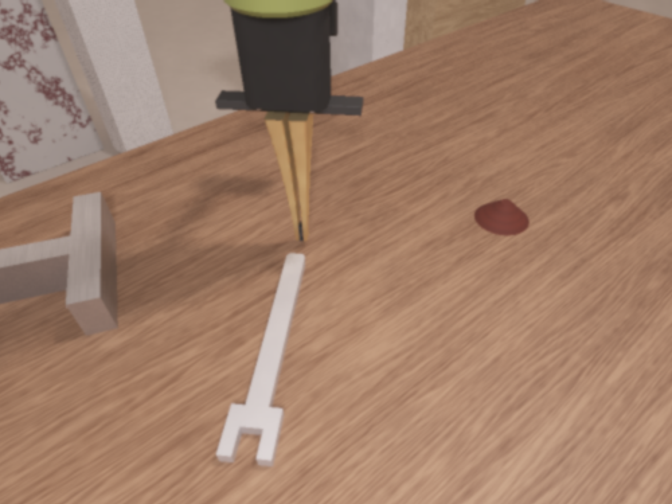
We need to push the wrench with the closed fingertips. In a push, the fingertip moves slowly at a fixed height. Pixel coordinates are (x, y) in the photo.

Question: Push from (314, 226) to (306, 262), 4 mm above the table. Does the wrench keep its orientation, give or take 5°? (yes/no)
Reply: yes
